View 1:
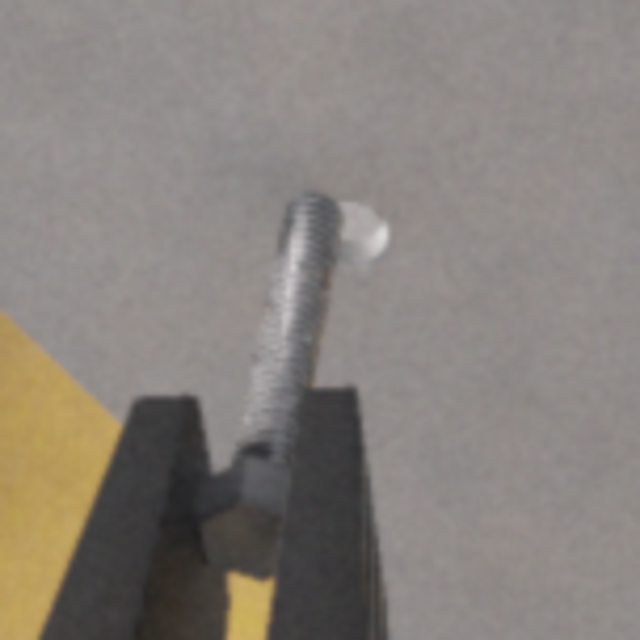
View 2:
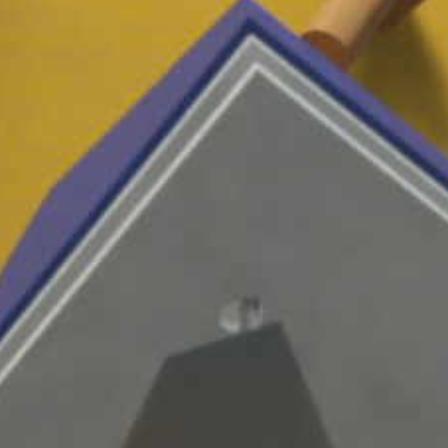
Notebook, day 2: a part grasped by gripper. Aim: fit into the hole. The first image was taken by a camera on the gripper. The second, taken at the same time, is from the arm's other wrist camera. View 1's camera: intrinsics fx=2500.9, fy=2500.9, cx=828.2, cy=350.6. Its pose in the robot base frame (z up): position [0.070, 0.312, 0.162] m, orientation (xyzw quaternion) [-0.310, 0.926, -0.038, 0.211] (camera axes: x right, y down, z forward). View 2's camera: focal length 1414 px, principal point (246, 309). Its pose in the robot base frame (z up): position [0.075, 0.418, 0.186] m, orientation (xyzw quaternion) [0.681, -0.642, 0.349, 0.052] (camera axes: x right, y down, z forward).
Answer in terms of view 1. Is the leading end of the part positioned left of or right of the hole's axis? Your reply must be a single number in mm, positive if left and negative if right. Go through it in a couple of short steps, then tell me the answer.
Tip at (314, 213), hole at (347, 236)
Gap along the axis ≈ 1.8 mm
Pushed straight in, it lands at (317, 194)
Its miss has a component of 35.1 px left
Scale that way ≈ 19.95 px/mm
Offset = 35.1 / 19.95 = 1.8 mm
So: 1.8
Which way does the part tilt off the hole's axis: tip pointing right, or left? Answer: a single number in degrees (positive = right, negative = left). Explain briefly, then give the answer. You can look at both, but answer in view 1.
Tip at (314, 213)
20 mm back along its center line: (263, 481)
If it were straight, that would be at (285, 467)
The difference has a component of 20.3 px left
At about 23.26 px/mm, that's 20.3 / 23.26 = 0.9 mm
Its tail end leans asin(0.9 / 20) = 3° that way, so its tip points right
So: 3
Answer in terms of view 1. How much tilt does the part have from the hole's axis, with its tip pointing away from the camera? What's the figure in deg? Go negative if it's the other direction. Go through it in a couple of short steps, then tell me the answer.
Tip at (314, 213)
20 mm back along its center line: (263, 481)
If it were straight, that would be at (285, 467)
The difference has a component of 16.1 px away from the camera
At about 17.44 px/mm, that's 16.1 / 17.44 = 0.9 mm
Its tail end leans asin(0.9 / 20) = 3° that way, so its tip points toward the camera
So: -3
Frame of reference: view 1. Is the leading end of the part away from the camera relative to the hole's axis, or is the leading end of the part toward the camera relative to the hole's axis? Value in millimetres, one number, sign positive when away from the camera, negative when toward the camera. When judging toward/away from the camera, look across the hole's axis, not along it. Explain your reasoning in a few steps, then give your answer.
View 1: tip at (314, 213), hole at (347, 236)
View 2: tip at (252, 307), hole at (234, 317)
Let g be the gap along the axis, d the offset away from view 1's camera, and s the offset to the right in view 1
s ≈ -1.8 mm
In view 1 it looks -1.0 mm out along the axis: 0.57 g + 0.82 d + 0.01 s = -1.0
In view 2 it looks 2.2 mm across the axis (right is positive): -1.0 d + 0.08 s = 2.2
Solving: g = 1.6 mm, d = -2.3 mm
So: -2.3
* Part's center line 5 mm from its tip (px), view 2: (252, 322)
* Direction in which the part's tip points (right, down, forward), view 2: [0.02, -0.36, 0.93]
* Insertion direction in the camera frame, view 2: [-0.04, -0.39, 0.92]
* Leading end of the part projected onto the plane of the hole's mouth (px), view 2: (252, 301)
